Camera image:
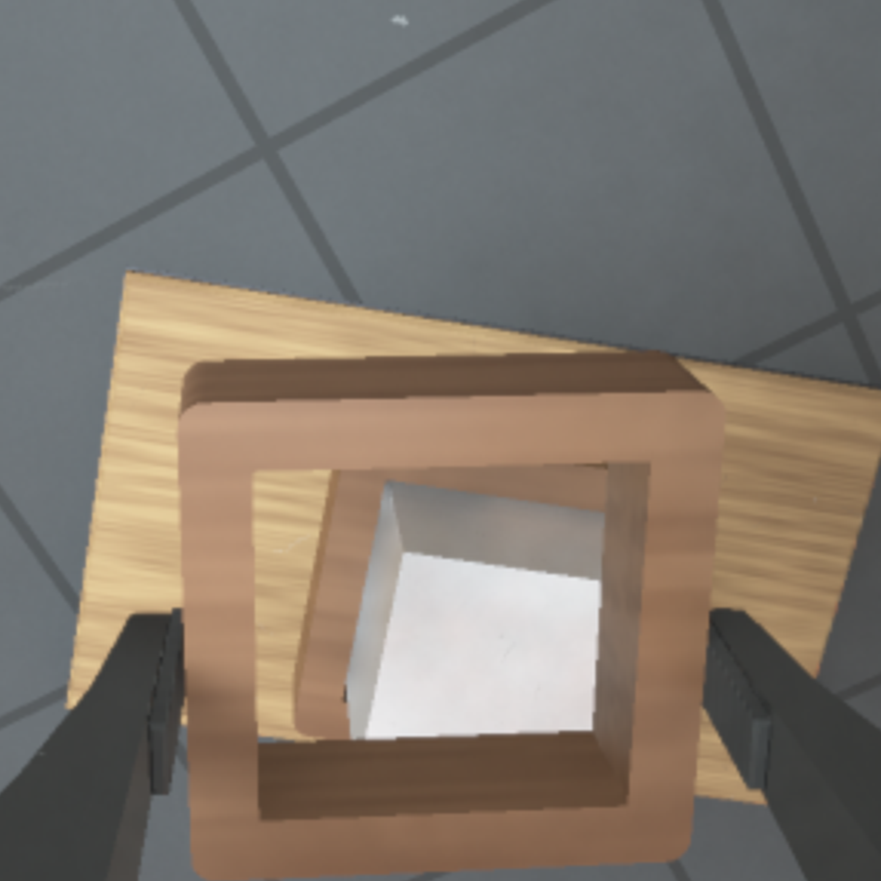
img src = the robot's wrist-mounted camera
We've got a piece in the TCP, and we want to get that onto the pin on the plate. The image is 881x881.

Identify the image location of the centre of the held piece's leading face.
[428, 582]
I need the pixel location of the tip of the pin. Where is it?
[509, 691]
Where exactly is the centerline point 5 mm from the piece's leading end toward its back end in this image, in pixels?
[438, 614]
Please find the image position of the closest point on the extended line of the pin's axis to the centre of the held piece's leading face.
[553, 833]
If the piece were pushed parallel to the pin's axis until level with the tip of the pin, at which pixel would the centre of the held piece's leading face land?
[403, 477]
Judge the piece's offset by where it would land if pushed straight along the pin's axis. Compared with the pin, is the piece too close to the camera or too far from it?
Too close
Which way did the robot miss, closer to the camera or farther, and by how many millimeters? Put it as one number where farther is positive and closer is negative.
-24.5 mm
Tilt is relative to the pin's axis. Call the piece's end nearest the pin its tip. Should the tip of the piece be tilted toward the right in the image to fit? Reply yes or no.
yes
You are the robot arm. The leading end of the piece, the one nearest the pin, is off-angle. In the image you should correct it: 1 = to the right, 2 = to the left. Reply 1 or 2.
1
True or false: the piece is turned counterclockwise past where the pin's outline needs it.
True
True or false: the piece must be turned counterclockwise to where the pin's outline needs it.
False
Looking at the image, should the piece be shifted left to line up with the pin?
No
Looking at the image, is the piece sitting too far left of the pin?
Yes
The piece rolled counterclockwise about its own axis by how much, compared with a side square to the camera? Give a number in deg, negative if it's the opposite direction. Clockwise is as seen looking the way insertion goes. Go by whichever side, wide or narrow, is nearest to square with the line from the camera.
-17
